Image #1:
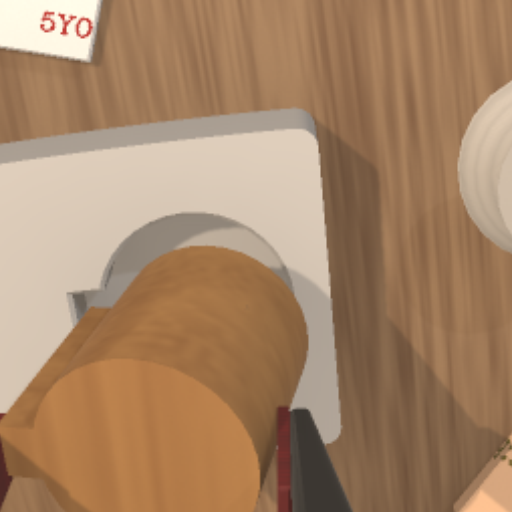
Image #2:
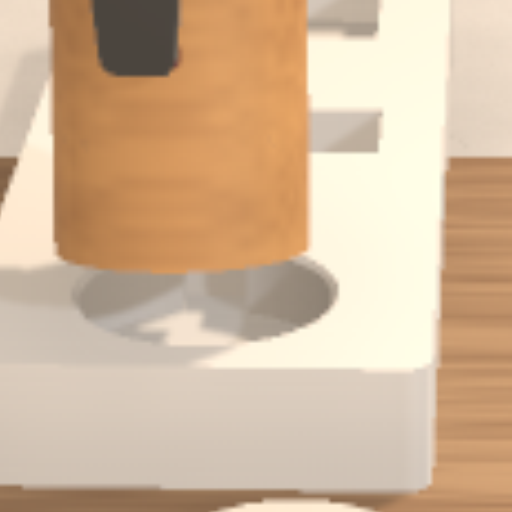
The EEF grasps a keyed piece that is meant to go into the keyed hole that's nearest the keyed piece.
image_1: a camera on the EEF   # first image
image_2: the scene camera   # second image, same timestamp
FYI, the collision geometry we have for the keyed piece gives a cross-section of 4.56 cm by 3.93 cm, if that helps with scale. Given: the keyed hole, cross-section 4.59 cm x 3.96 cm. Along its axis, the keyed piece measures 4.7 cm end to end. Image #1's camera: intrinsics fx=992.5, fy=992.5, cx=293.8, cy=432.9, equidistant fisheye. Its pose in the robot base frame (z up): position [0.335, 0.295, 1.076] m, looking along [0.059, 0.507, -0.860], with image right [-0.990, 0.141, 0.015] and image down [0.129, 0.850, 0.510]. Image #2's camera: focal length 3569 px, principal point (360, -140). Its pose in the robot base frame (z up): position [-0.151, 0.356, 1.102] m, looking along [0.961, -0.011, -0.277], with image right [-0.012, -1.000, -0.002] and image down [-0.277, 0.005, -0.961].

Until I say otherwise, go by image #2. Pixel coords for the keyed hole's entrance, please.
(205, 291)

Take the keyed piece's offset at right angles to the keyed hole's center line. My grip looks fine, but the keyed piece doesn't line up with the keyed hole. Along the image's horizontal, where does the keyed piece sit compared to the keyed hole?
To the left of it.

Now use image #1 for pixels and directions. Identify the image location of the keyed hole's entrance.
(196, 306)

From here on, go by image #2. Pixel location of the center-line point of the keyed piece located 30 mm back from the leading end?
(179, 52)

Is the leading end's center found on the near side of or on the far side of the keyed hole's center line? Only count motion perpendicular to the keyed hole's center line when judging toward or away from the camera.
Near side

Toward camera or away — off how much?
3.4 mm toward the camera.

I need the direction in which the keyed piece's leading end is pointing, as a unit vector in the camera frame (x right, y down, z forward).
[0.01, 1.00, 0.08]

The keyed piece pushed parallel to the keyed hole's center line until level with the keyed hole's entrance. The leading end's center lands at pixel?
(183, 300)

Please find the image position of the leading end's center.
(182, 247)

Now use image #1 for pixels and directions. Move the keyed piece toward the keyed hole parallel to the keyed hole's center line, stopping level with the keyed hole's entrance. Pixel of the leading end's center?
(215, 317)

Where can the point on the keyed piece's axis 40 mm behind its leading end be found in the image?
(155, 441)

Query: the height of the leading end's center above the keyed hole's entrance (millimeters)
8.7 mm

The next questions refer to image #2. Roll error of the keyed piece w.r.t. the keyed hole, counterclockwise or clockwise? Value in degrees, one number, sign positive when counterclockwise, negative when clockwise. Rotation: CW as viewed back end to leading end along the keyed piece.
-4

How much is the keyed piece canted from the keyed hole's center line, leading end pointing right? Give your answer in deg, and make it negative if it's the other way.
0

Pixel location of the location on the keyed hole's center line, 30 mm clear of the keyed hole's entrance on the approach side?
(202, 108)

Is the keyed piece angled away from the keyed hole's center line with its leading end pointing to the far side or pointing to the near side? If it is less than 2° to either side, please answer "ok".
Near side

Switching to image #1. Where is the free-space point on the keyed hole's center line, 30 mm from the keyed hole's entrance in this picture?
(184, 371)

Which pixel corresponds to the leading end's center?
(212, 335)

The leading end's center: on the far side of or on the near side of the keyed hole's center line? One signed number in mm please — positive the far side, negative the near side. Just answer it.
1.9

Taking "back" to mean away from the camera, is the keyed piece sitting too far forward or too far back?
too far back
